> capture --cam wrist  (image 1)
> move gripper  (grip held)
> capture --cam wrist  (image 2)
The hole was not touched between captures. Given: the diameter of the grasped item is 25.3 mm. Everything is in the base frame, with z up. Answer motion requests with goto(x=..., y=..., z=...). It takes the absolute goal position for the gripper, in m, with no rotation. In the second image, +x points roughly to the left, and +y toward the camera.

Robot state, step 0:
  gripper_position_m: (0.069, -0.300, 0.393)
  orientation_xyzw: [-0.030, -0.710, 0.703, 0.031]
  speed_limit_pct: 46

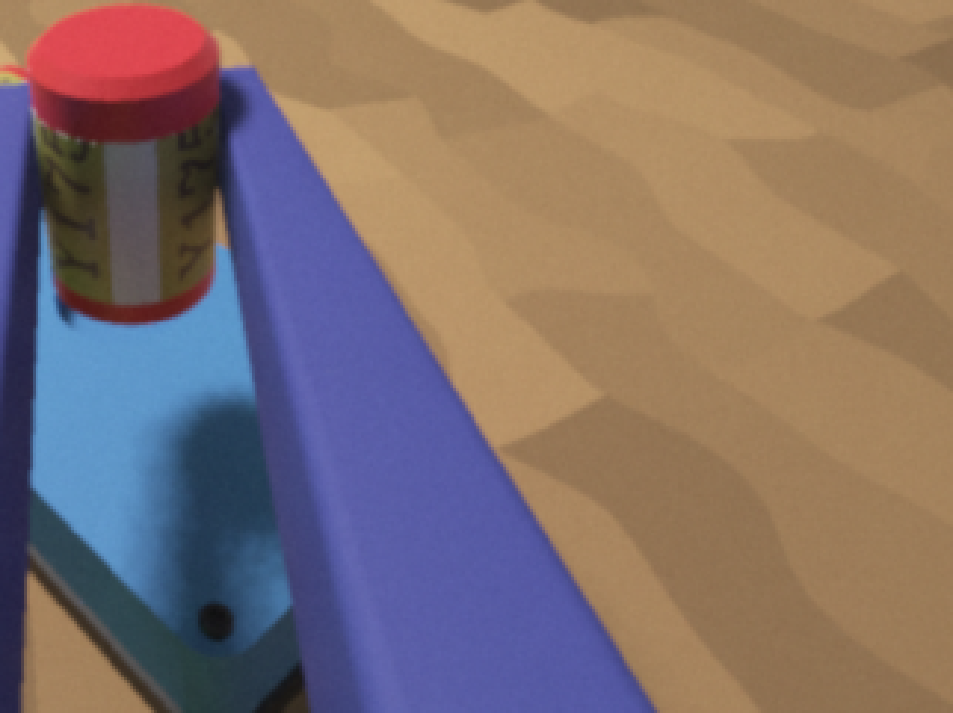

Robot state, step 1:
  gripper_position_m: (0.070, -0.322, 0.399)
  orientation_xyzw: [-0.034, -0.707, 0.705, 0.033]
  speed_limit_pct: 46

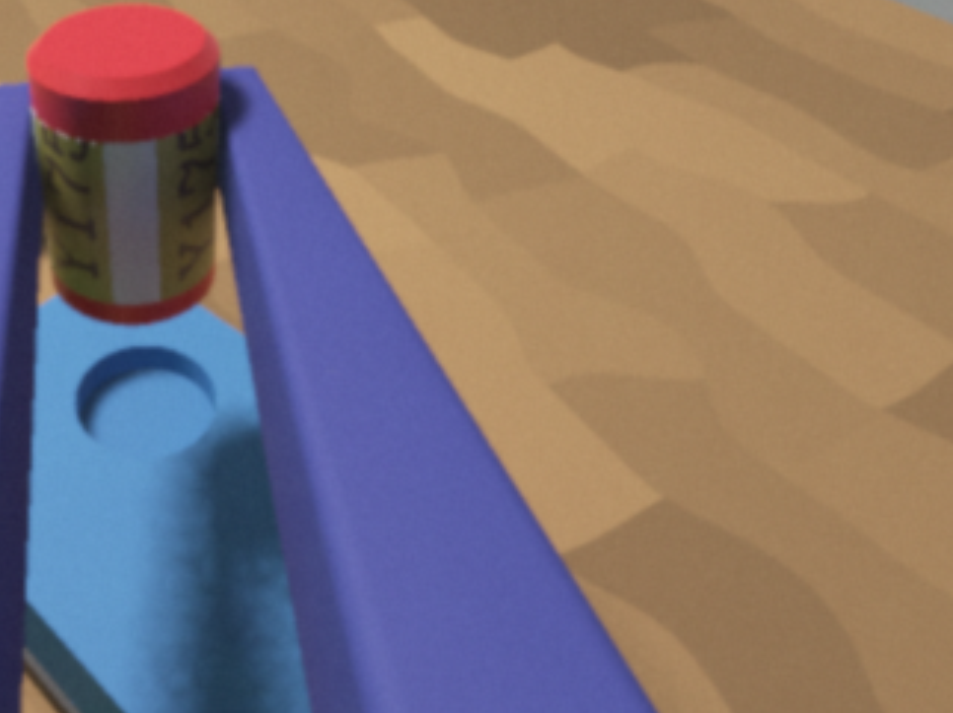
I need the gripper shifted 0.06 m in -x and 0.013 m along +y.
goto(x=0.010, y=-0.309, z=0.399)
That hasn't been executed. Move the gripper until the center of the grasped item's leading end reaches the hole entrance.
goto(x=0.069, y=-0.330, z=0.360)
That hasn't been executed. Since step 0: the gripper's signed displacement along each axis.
(0.001, -0.022, 0.006)
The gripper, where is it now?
(0.070, -0.322, 0.399)
